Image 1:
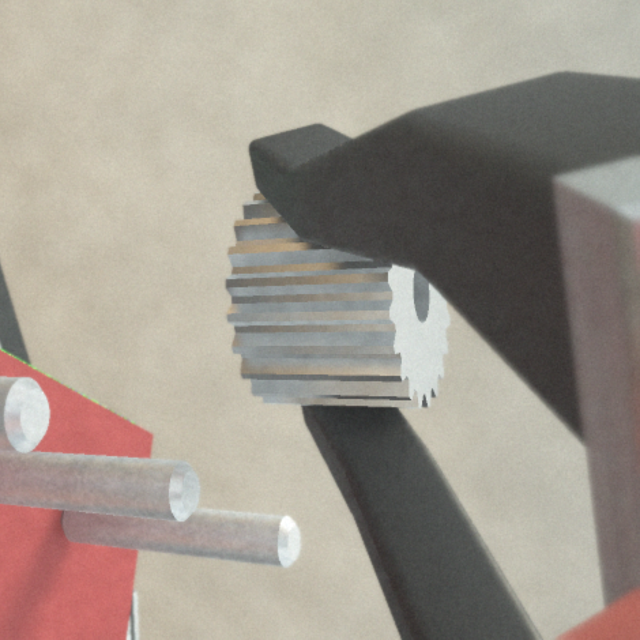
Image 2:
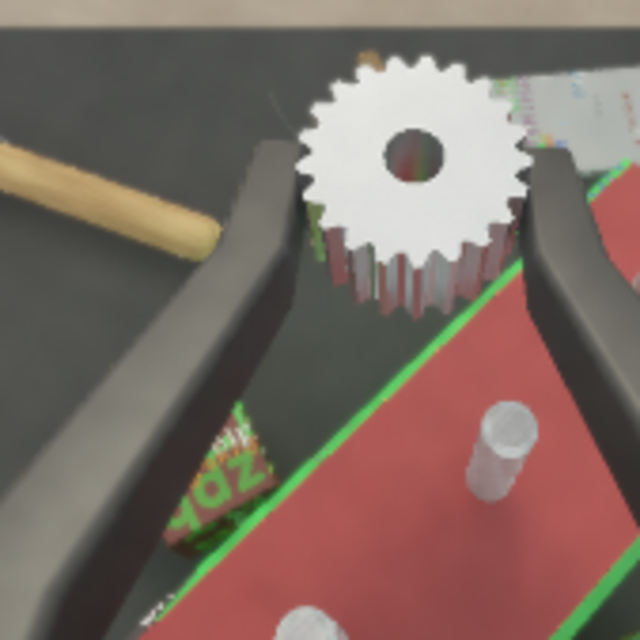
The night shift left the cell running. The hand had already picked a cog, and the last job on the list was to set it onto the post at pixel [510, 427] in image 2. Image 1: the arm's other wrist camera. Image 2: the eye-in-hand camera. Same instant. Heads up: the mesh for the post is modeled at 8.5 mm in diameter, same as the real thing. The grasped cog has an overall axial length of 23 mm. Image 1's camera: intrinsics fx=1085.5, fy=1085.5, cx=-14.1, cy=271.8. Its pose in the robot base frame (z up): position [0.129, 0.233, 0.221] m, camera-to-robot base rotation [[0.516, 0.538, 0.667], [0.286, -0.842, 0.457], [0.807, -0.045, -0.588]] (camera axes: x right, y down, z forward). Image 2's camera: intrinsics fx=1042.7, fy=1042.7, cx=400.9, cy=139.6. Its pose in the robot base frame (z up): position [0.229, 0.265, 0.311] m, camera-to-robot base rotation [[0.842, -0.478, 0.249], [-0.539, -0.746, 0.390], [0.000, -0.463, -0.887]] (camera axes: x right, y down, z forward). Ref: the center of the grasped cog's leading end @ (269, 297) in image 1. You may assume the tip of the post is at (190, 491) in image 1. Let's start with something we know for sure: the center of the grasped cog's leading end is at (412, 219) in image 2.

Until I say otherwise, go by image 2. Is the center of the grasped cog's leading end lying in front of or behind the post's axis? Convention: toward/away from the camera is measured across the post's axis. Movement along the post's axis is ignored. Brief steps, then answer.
Image 2: leading end at (412, 219), post at (510, 427)
Image 1: leading end at (269, 297), post at (190, 491)
Let g be the gap along the axis, d the offset away from image 2's camera, and s the offset to the right in image 2
s ≈ -20.0 mm
In image 2 it looks 23.0 mm out along the axis: 0.23 g + 0.94 d + 0.26 s = 23.0
In image 1 it looks 10.6 mm out along the axis: 0.9 g + 0.39 d + 0.19 s = 10.6
Solving: g = 3.4 mm, d = 29.2 mm
So: behind

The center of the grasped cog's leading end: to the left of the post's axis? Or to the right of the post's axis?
left
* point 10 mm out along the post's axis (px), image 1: (259, 497)
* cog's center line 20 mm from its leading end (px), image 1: (401, 293)
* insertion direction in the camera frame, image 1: [-0.81, 0.04, 0.59]
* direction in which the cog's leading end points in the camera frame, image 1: [-0.81, 0.04, 0.59]
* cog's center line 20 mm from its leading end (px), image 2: (414, 164)
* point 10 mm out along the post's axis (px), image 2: (517, 411)
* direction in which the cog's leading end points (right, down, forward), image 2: [0.00, 0.46, 0.89]
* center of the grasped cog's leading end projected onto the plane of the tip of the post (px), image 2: (412, 227)
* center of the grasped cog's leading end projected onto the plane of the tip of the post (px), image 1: (247, 297)
